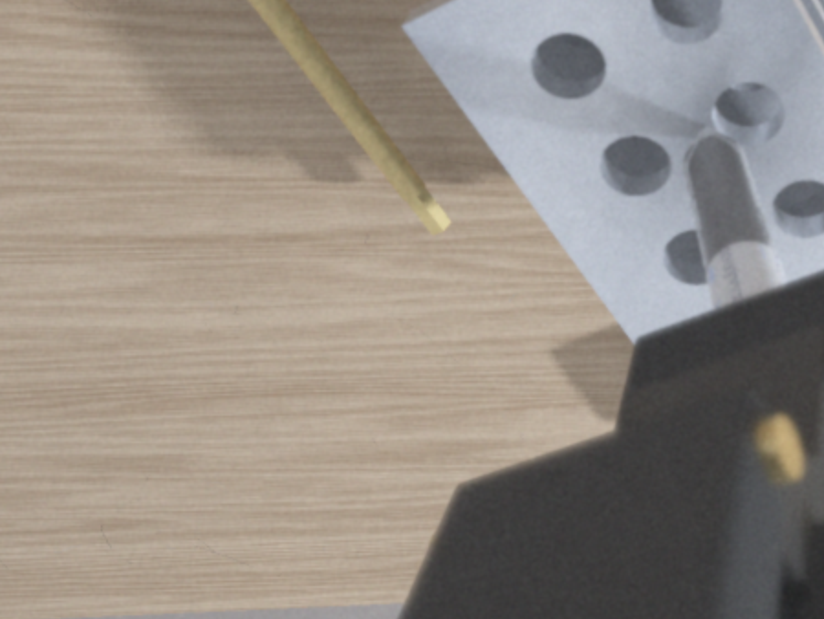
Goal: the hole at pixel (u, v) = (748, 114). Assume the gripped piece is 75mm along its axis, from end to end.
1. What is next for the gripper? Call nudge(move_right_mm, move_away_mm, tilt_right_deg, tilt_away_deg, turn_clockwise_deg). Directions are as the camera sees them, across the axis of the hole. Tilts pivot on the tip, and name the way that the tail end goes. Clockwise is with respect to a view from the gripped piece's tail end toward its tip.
nudge(6.9, -3.6, -9, 1, 0)

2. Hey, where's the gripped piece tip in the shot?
[706, 134]

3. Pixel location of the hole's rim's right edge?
[784, 114]

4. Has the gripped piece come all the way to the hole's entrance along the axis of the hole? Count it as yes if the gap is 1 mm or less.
yes

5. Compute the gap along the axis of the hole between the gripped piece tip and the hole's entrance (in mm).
0.3

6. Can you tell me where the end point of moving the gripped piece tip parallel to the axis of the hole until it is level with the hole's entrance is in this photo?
[706, 133]
